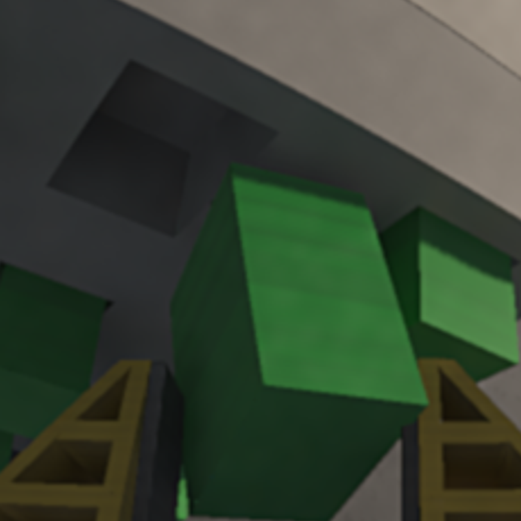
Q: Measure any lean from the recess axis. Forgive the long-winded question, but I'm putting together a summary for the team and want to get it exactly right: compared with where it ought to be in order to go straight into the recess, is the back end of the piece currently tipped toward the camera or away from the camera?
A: Toward

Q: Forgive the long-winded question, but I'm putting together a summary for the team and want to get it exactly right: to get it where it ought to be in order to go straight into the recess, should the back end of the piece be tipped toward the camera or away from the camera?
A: Away

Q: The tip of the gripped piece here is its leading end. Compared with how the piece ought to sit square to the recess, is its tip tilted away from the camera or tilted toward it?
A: Away from the camera

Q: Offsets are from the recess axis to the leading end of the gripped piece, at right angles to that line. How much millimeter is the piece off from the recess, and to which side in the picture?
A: 15.8 mm to the right

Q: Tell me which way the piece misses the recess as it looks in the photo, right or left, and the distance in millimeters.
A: Right, 15.8 millimeters

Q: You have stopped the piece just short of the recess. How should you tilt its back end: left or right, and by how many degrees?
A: Left, 9.8°

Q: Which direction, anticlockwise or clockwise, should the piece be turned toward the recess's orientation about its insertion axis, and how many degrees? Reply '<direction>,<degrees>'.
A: clockwise,10.9

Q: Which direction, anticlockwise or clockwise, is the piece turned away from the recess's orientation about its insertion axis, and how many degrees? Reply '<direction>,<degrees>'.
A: anticlockwise,10.9

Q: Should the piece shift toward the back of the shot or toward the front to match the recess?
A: Toward the front

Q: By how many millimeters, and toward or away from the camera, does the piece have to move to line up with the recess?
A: 8.3 mm toward the camera.

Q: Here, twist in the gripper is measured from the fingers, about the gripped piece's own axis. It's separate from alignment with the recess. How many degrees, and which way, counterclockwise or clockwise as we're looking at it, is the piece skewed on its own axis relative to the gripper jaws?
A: 28.4 degrees clockwise
